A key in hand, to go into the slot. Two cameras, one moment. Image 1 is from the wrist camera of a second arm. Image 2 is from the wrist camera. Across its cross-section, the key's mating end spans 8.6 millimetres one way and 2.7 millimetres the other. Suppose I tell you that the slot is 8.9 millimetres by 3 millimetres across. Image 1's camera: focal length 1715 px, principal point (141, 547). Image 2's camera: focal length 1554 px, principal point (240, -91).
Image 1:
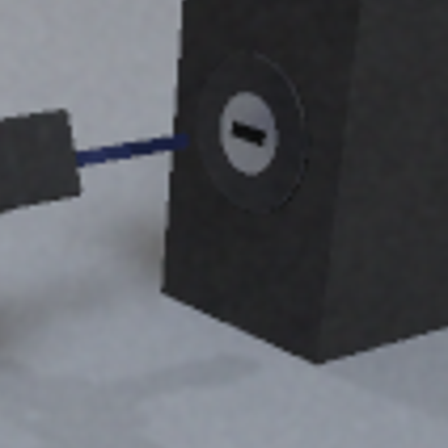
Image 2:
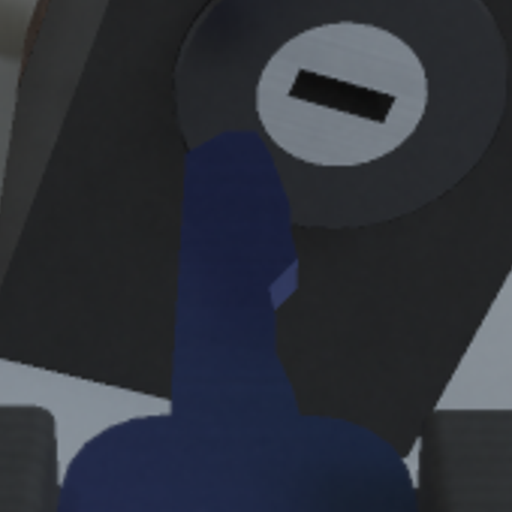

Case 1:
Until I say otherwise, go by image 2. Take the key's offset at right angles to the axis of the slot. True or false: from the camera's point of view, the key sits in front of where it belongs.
True

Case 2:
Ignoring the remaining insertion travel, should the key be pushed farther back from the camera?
Yes.

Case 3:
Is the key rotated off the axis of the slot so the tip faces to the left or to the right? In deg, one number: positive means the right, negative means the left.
3

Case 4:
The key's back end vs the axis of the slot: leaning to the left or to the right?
Left

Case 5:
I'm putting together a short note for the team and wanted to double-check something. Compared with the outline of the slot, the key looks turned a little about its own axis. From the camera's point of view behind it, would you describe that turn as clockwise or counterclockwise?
Counterclockwise

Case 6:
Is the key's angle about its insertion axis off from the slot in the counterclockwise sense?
Yes.

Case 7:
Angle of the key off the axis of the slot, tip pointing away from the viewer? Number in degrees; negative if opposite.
0
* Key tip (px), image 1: (183, 140)
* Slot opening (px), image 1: (248, 133)
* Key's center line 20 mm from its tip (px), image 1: (96, 156)
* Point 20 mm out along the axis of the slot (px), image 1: (165, 147)
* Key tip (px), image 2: (240, 144)
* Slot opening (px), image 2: (342, 96)
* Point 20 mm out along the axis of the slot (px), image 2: (368, 246)
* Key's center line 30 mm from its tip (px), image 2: (238, 424)
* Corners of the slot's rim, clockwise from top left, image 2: (299, 67), (396, 96), (383, 123), (287, 95)
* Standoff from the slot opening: 7.8 mm
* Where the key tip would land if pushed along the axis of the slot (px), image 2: (236, 91)
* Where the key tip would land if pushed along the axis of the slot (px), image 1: (215, 135)

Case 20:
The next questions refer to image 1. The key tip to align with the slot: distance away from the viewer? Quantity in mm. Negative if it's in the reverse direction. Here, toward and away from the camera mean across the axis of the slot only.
-9.0

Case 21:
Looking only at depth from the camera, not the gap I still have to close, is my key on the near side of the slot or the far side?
It's on the far side.
